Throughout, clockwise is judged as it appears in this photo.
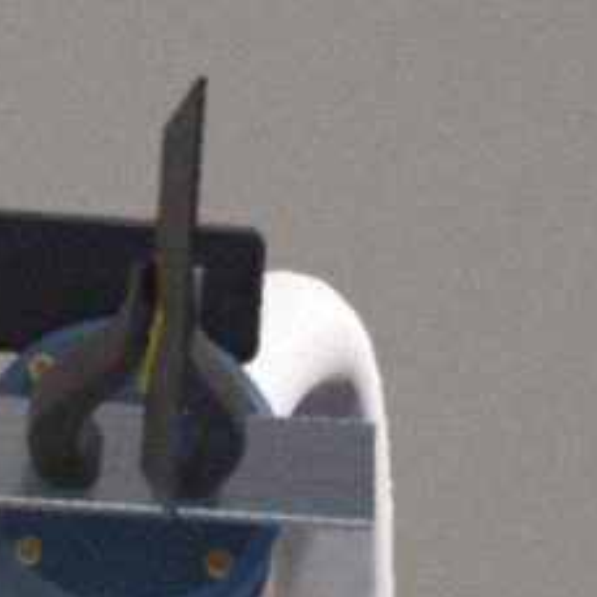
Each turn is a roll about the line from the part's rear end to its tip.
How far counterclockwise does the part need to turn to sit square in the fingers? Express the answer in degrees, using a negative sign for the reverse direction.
0
